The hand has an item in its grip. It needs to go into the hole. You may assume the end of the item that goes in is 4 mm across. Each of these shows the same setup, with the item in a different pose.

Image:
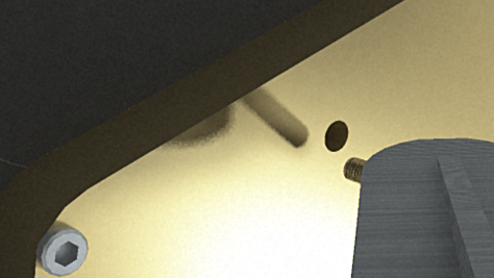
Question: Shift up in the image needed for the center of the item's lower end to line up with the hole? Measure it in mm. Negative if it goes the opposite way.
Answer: +4.1
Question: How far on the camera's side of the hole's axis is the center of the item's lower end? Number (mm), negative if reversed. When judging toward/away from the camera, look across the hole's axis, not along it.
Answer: +0.5
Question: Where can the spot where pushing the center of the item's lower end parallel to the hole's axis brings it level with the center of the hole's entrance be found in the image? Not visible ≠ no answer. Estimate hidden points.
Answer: (326, 158)

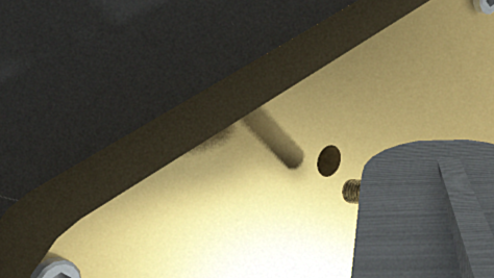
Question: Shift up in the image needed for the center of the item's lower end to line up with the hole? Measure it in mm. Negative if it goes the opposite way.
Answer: +3.6
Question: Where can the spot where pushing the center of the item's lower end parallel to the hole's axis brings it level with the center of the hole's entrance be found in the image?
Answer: (323, 182)

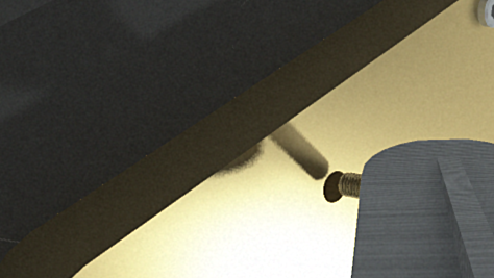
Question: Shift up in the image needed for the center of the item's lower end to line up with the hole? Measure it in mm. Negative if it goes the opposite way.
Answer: -1.0
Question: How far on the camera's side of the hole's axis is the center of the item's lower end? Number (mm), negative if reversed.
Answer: +0.9
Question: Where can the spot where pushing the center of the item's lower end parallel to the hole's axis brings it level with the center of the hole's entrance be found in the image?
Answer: (333, 179)

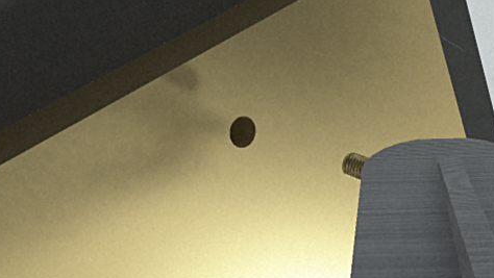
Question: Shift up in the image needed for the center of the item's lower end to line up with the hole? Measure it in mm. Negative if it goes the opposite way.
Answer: +1.6
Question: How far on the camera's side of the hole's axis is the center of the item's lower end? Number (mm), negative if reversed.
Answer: -8.6
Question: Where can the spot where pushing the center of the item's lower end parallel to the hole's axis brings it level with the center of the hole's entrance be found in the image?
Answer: (279, 149)

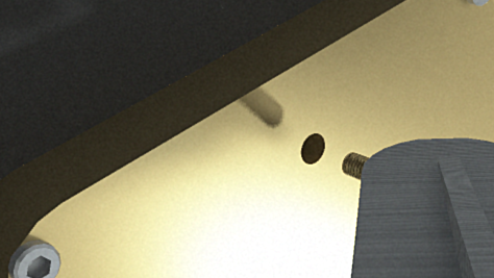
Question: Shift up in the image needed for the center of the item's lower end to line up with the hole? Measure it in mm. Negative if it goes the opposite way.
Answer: 0.0
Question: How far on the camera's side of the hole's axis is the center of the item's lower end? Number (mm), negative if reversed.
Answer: 0.0
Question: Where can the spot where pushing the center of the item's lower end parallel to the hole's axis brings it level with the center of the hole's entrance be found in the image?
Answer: (313, 148)

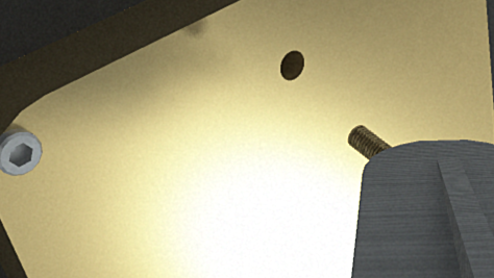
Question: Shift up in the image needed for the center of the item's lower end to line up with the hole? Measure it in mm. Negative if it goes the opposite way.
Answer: +6.3
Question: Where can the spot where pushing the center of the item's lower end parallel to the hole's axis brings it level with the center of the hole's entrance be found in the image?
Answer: (281, 100)

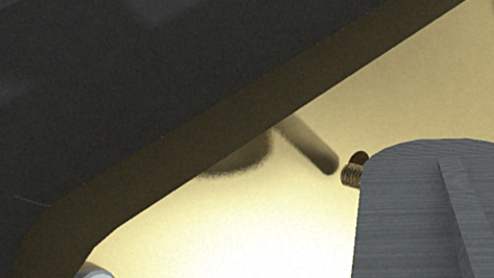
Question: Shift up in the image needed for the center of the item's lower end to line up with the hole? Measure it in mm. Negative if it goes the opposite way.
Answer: +1.8
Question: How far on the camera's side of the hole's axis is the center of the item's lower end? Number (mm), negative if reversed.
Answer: +4.0
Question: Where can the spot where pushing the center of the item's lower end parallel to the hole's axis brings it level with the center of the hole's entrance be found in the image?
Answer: (339, 171)
